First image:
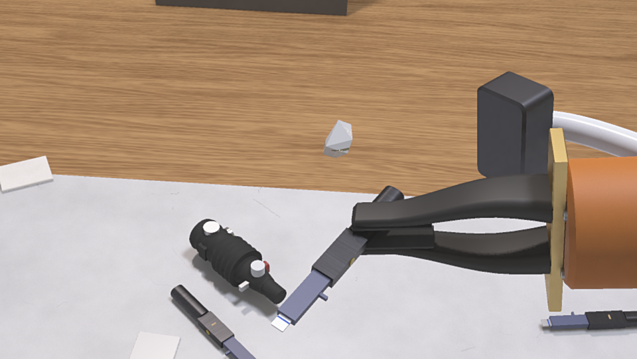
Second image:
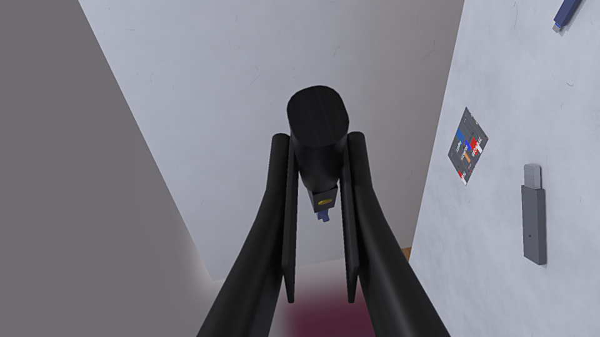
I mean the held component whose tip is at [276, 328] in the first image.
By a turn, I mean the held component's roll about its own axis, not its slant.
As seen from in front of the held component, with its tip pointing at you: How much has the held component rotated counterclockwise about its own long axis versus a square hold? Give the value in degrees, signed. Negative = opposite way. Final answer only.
-17
